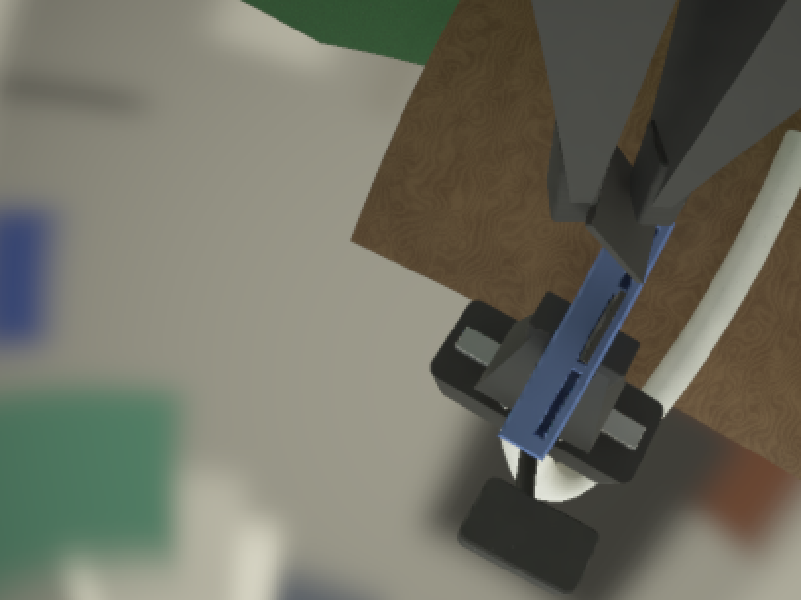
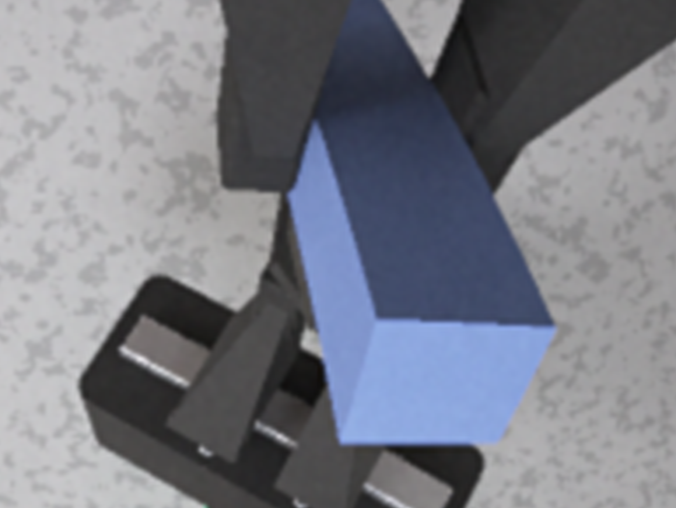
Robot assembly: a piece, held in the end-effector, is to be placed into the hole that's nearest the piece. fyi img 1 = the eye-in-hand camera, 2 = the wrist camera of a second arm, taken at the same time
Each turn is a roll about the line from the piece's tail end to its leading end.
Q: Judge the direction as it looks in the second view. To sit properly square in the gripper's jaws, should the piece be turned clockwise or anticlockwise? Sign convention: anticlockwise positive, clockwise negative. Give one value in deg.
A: -24

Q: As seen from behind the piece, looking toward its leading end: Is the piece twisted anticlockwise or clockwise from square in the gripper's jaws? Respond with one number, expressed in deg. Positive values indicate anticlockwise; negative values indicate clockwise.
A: -24
